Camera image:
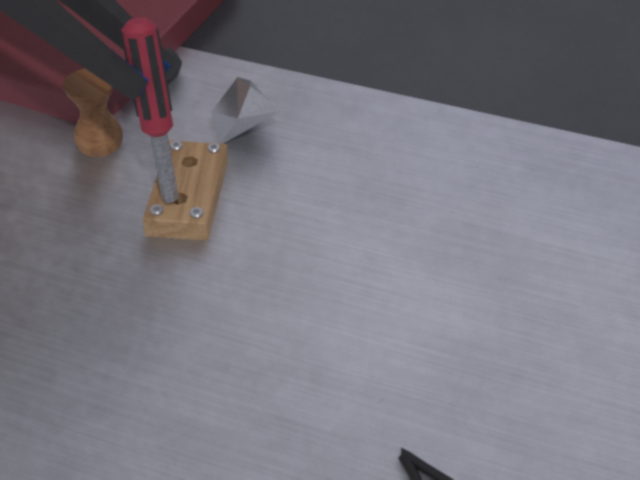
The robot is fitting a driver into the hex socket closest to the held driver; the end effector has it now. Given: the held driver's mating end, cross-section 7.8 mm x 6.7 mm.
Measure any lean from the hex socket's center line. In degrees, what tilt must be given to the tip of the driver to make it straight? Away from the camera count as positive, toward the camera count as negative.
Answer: +15°

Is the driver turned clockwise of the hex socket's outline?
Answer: Yes.

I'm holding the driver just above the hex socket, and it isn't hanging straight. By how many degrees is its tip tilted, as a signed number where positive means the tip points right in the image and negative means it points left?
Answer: 2°

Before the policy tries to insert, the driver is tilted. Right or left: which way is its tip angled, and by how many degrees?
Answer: Right, 2 degrees

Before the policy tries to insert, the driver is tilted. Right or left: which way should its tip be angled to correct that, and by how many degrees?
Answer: Left, 2 degrees

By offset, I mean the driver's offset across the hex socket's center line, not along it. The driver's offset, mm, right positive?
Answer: -3.9 mm

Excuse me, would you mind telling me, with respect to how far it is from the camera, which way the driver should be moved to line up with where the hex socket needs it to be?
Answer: Farther from the camera
